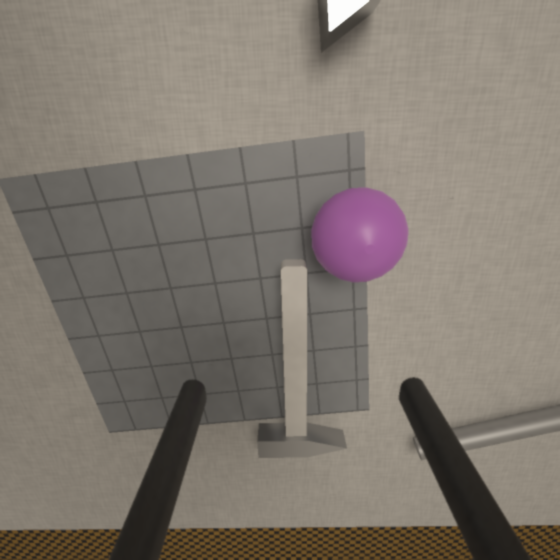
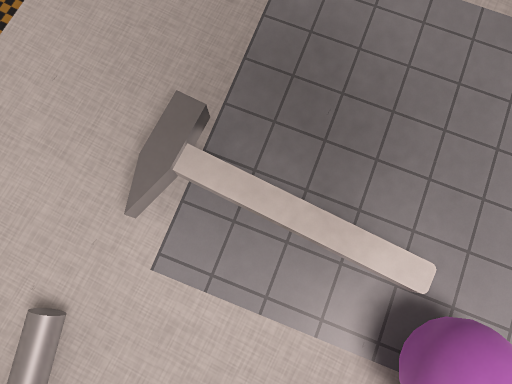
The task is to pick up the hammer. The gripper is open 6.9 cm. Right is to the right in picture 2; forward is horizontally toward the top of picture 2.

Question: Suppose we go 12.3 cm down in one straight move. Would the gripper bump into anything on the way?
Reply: Yes.
